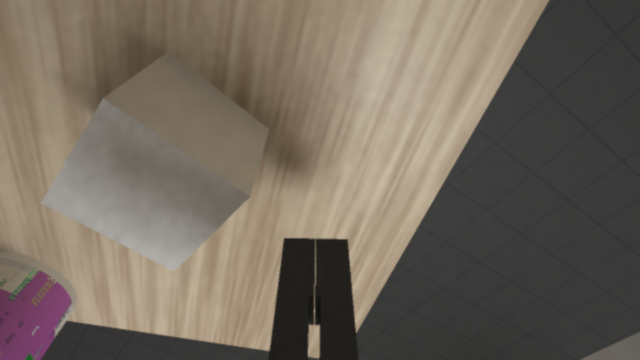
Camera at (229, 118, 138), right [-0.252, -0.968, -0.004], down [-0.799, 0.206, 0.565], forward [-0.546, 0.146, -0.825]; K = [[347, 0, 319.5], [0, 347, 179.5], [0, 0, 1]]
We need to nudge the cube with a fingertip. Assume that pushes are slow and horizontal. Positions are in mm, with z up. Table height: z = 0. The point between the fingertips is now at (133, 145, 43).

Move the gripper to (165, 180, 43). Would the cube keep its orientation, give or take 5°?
Yes

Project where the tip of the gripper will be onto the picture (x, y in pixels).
(198, 208)

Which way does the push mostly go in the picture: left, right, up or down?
left

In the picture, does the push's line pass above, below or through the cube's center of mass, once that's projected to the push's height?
Through it
